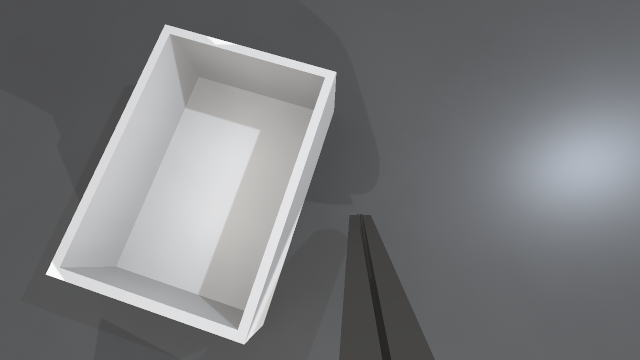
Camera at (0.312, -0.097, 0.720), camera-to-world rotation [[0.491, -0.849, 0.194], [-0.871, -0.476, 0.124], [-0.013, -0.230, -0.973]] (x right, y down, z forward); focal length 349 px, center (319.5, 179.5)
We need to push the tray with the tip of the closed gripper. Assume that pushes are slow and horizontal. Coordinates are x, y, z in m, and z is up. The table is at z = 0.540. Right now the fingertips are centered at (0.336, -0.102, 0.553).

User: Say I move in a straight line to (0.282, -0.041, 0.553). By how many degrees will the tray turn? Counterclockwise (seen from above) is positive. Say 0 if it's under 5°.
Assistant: -35

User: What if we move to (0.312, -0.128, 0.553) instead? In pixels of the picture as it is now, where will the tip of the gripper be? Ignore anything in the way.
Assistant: (384, 295)
